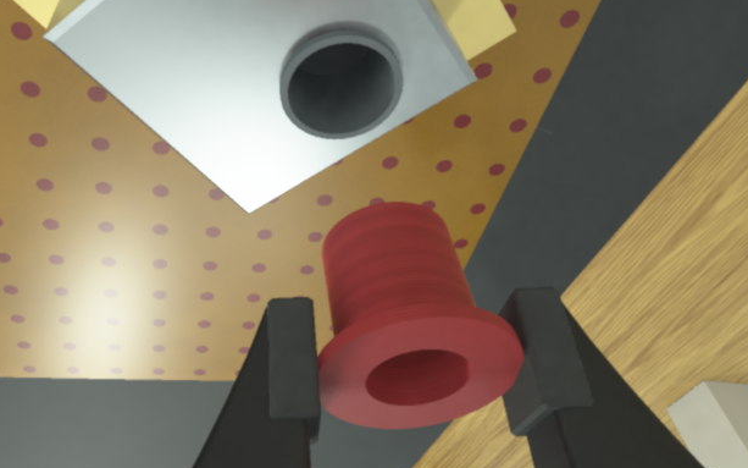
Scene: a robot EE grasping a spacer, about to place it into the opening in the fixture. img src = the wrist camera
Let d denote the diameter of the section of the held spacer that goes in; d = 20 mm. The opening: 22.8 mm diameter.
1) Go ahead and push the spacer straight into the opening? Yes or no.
Yes. It's lined up and straight, so slide it straight in.
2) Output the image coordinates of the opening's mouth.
[341, 91]
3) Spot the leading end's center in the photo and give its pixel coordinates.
[385, 247]
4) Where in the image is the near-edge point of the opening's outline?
[330, 45]
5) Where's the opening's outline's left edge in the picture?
[289, 104]
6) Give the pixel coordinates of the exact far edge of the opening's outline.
[351, 131]
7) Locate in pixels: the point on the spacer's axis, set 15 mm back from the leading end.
[405, 328]
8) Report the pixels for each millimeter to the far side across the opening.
3.9
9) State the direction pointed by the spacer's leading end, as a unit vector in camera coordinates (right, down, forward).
[-0.06, -0.67, 0.74]
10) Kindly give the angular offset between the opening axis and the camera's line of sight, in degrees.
35
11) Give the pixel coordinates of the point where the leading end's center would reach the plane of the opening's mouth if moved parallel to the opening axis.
[345, 89]
